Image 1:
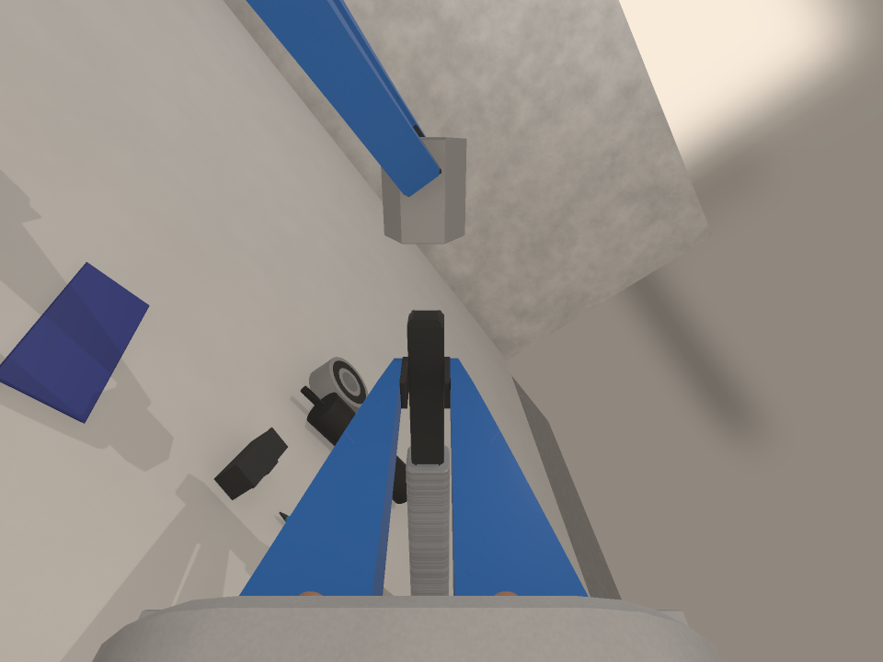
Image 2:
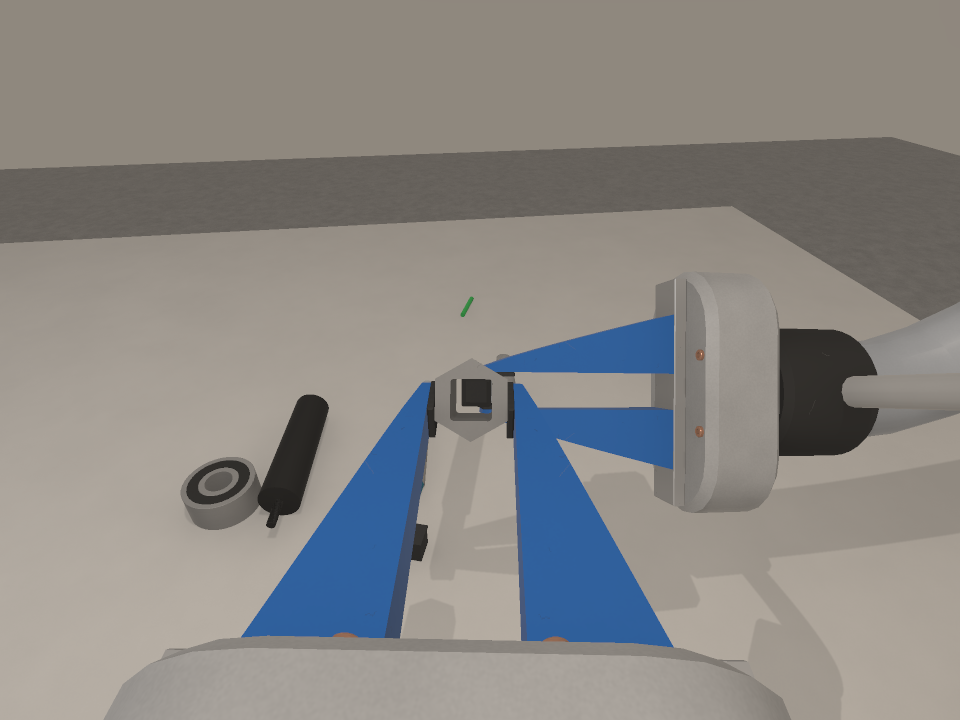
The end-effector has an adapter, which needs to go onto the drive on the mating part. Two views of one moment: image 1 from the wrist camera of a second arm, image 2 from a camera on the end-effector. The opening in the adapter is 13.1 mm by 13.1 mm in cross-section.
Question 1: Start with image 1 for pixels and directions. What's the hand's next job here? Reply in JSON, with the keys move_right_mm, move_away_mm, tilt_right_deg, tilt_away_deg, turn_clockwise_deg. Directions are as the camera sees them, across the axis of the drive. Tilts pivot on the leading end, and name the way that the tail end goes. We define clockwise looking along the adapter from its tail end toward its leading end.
{"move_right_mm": 0.0, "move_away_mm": 0.0, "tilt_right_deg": 0, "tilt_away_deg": 0, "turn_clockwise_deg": 0}
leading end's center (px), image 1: x=424, y=235
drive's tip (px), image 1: x=425, y=314
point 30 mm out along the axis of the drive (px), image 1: x=424, y=229
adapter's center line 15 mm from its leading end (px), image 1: x=423, y=188
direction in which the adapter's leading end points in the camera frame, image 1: [0.00, 0.91, 0.41]
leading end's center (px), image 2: x=474, y=395
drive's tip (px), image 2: x=476, y=391
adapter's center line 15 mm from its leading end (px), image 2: x=472, y=397
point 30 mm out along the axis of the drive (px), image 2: x=473, y=395
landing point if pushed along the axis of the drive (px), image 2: x=476, y=391
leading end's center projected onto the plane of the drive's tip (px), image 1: x=425, y=314
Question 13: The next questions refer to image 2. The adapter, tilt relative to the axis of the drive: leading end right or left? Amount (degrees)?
0.0°
